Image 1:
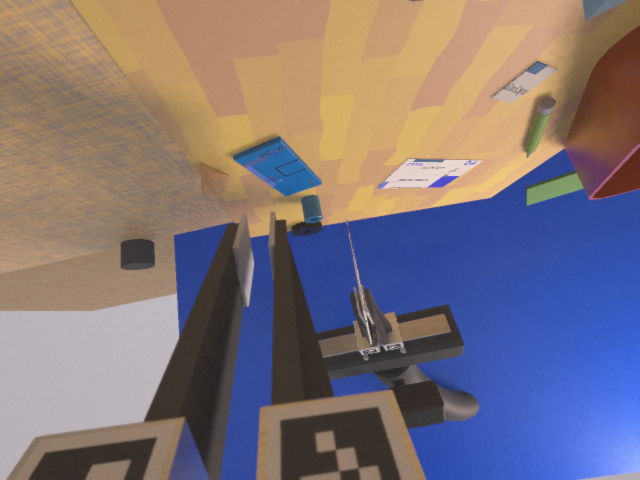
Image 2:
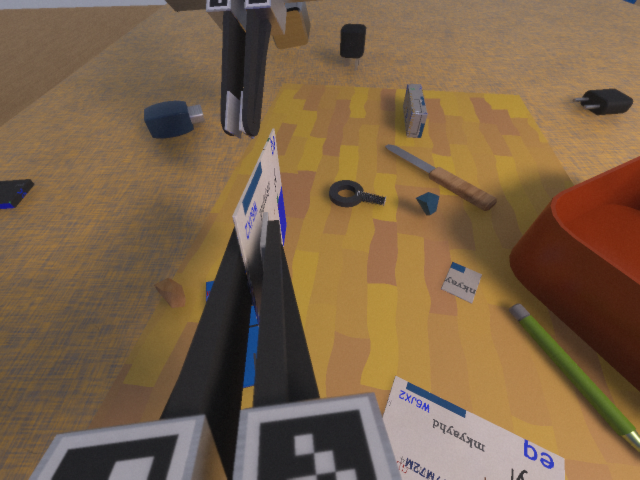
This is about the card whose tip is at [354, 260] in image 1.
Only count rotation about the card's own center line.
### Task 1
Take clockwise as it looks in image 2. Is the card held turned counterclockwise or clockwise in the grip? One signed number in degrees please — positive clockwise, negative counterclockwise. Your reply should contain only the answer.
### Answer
-2

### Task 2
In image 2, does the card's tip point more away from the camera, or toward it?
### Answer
Away

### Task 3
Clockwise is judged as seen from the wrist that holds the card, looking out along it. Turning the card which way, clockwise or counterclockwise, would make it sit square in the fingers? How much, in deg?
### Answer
2° clockwise

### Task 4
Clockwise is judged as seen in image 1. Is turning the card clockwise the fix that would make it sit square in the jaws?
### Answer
No

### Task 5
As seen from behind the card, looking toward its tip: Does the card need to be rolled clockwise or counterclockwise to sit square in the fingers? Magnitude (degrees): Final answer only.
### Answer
2° clockwise
